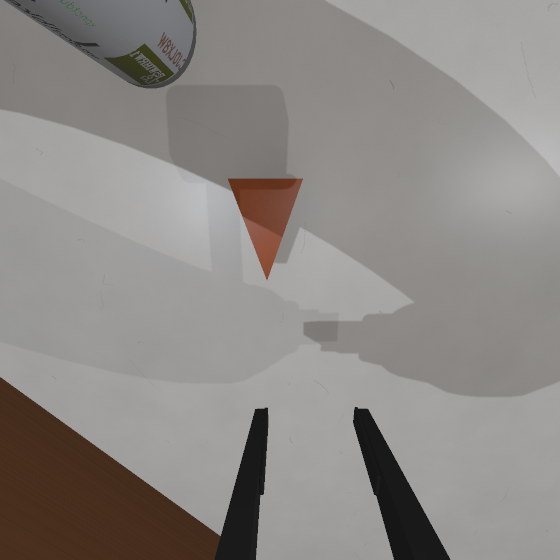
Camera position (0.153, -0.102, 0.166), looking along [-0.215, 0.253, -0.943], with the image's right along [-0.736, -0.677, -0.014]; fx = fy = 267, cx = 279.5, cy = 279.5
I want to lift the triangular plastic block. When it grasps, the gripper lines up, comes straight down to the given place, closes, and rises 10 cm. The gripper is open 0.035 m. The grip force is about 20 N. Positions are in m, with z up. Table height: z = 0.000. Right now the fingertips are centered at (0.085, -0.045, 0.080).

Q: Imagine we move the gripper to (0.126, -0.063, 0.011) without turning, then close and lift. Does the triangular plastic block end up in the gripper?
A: Yes
